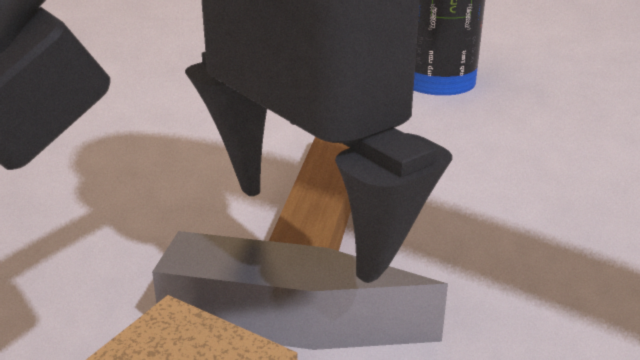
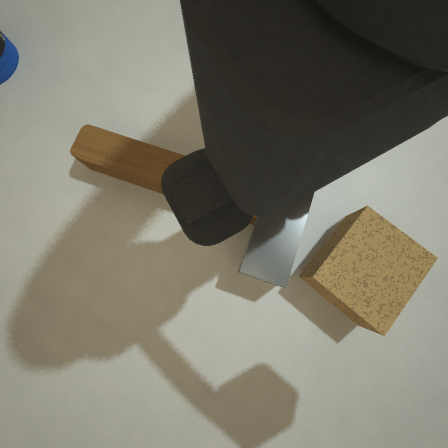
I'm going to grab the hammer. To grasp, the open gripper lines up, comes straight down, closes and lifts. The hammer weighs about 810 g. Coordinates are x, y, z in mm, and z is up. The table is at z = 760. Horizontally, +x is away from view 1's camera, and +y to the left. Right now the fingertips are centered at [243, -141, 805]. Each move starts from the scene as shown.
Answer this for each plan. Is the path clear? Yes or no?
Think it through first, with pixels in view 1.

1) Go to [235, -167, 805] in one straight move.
Path of the gripper's tip: [304, 231] to [364, 241]
Height above the table: 45 mm to 45 mm
Nothing is in the way.
Answer: Yes

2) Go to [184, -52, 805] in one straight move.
Path of the gripper's tip: [304, 231] to [51, 322]
Height above the table: 45 mm to 45 mm
Nothing is in the way.
Answer: Yes

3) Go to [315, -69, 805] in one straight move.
Path of the gripper's tip: [304, 231] to [164, 151]
Height above the table: 45 mm to 45 mm
Nothing is in the way.
Answer: Yes
